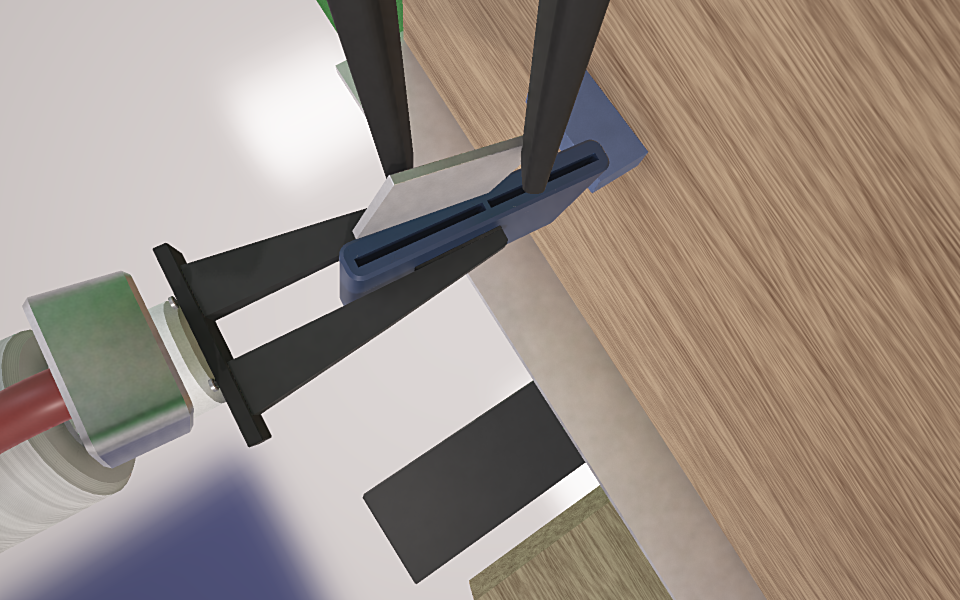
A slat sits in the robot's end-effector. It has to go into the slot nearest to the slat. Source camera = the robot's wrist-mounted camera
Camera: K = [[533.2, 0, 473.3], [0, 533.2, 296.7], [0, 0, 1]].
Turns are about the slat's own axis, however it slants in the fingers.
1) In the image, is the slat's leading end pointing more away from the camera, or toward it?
away

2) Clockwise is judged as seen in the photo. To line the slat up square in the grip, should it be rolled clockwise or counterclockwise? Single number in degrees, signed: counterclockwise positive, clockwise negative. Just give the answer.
-27
